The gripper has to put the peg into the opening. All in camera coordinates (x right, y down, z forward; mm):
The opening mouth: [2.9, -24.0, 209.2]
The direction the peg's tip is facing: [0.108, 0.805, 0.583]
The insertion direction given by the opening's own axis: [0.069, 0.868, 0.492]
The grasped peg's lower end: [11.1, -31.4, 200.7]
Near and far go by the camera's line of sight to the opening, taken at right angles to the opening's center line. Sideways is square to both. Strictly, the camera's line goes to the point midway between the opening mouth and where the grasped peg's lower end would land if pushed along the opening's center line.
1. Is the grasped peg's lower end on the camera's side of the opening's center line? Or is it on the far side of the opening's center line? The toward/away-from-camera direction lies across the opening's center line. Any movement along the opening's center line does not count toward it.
camera's side
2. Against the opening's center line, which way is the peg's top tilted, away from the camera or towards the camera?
towards
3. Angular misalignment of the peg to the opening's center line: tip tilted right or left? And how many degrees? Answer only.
right, 2 degrees
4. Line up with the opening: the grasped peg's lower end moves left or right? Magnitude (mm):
left, 9.0 mm
